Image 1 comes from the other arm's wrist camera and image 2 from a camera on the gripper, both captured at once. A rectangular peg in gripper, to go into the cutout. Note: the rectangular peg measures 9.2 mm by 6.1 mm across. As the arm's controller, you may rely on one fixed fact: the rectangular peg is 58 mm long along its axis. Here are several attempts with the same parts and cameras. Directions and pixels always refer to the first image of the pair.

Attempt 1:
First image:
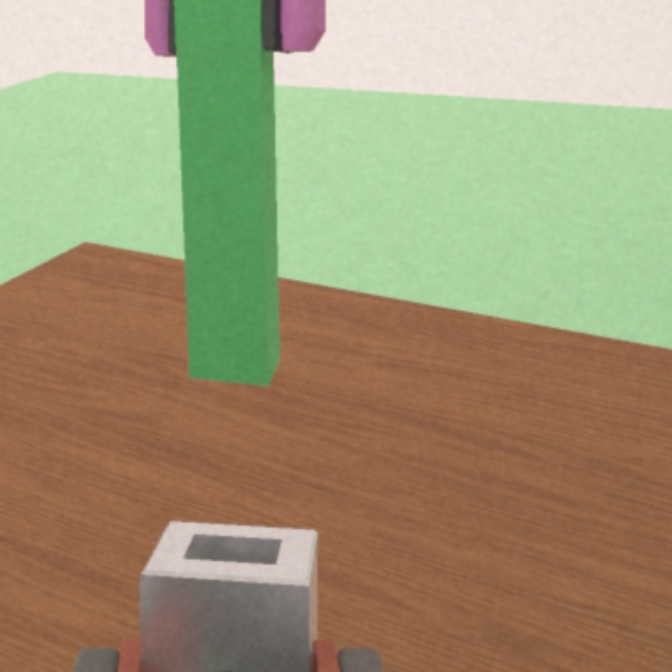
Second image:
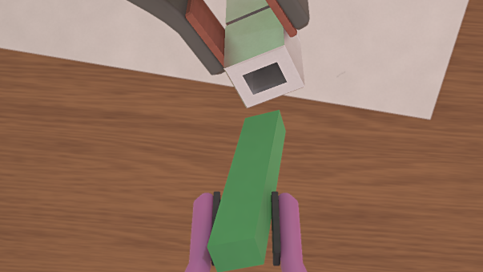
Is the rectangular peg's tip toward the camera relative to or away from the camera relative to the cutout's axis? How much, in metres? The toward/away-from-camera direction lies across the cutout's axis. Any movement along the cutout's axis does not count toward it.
toward, 0.0004 m
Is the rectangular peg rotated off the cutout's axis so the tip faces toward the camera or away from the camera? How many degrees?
away, 16°
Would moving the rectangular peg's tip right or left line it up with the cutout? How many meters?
0.0000 m
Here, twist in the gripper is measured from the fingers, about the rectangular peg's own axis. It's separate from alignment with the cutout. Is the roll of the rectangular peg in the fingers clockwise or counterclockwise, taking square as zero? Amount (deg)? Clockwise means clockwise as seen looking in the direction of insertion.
counterclockwise, 17°
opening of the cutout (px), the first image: (233, 548)

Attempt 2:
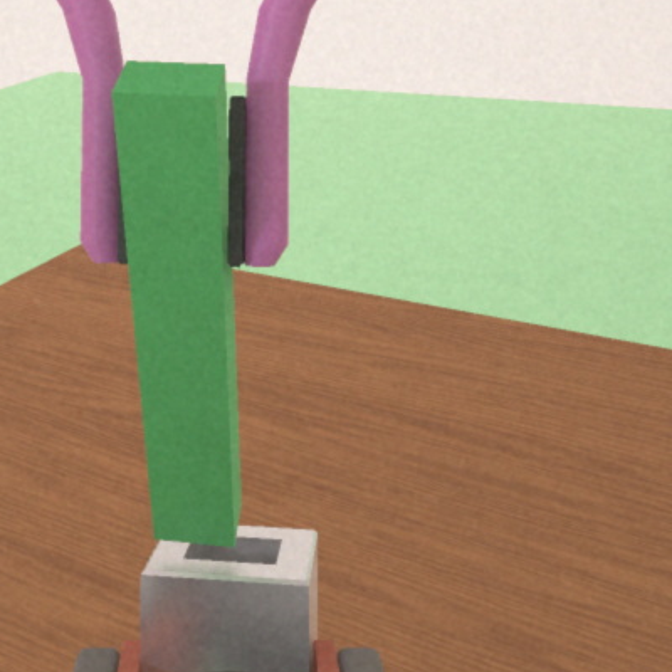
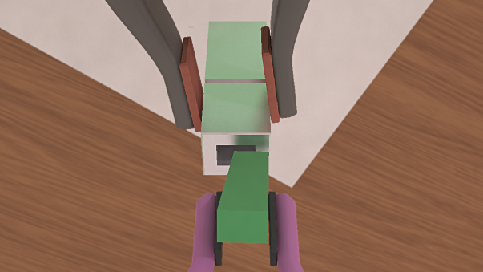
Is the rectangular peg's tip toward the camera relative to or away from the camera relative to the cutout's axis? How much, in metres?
away, 0.0005 m
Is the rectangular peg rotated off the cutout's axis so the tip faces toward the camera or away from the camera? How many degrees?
away, 31°
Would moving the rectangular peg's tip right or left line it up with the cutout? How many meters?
right, 0.0040 m
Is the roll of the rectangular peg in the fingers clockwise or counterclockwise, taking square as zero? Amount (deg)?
clockwise, 1°
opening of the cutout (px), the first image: (233, 548)

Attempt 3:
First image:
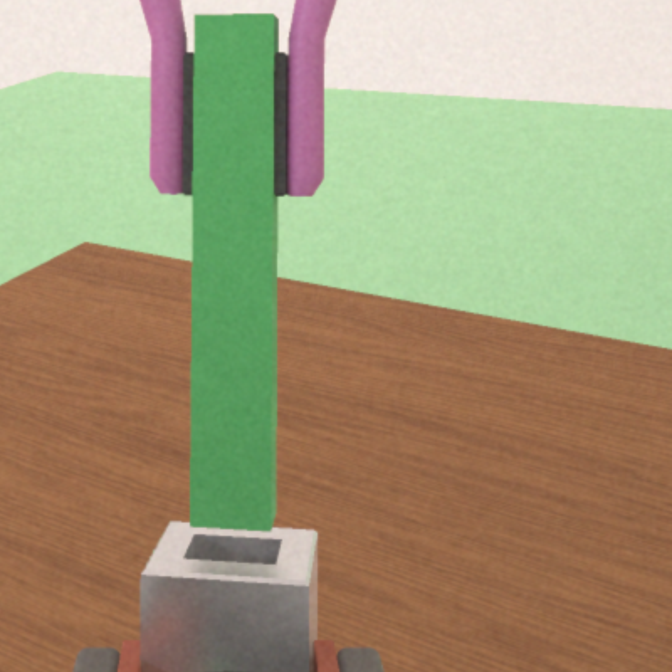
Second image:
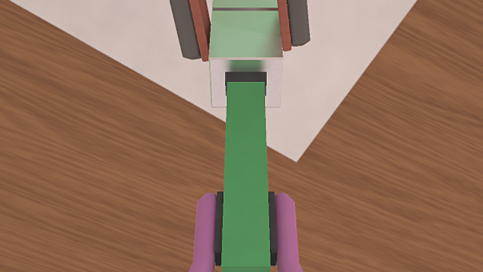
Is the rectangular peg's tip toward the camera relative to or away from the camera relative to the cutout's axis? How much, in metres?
0.0000 m
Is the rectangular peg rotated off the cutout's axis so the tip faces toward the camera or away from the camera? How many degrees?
0°
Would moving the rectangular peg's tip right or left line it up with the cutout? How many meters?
0.0000 m
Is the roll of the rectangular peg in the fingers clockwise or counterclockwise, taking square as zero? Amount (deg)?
0°
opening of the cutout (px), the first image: (233, 548)

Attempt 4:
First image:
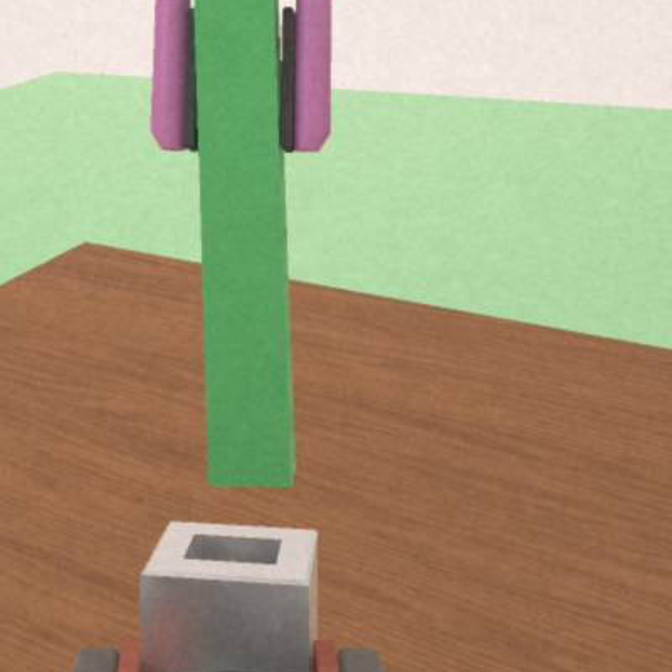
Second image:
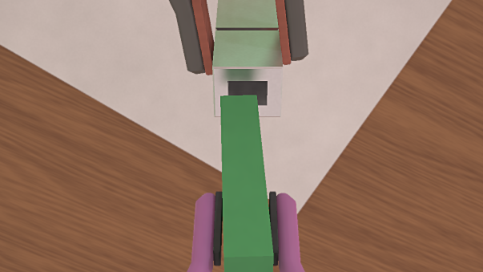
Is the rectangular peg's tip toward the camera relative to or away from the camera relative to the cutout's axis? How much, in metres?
toward, 0.0015 m
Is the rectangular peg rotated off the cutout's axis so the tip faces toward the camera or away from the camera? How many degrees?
toward, 1°
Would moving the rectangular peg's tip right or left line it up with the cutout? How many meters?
left, 0.0021 m
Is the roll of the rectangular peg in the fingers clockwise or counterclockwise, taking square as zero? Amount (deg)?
0°
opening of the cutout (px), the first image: (233, 548)
